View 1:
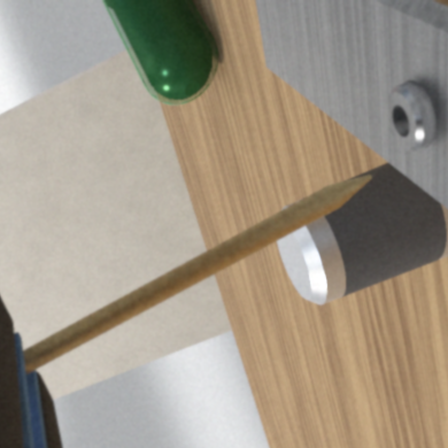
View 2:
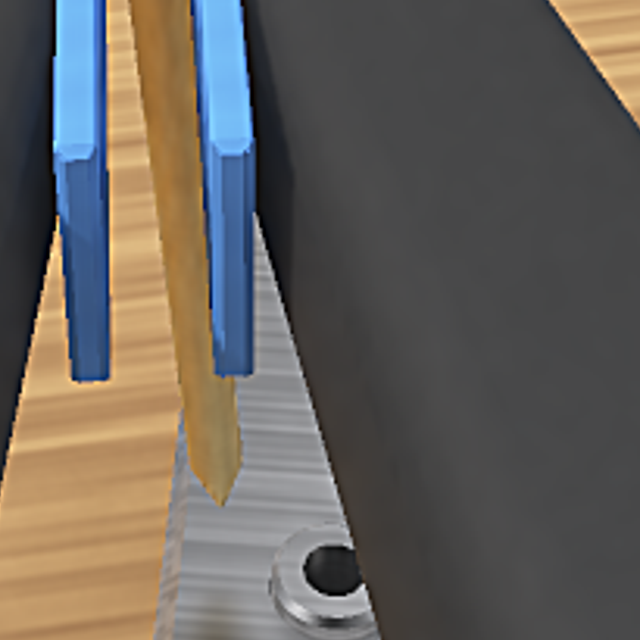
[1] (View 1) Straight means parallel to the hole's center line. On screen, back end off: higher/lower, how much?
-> Lower, 6°

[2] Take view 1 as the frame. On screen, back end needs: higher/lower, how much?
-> Higher, 6°

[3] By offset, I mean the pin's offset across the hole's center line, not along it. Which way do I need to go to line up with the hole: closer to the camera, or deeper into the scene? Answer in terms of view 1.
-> Closer to the camera.

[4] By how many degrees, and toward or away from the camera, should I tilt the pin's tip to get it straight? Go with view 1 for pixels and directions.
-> 4 degrees, toward the camera.

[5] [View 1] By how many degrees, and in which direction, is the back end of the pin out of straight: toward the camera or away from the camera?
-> 4°, toward the camera

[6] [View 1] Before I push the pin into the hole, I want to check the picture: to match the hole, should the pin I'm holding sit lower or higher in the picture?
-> higher

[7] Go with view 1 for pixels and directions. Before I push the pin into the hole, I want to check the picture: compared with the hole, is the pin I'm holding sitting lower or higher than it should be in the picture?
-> lower

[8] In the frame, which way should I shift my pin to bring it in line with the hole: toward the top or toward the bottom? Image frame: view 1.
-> top
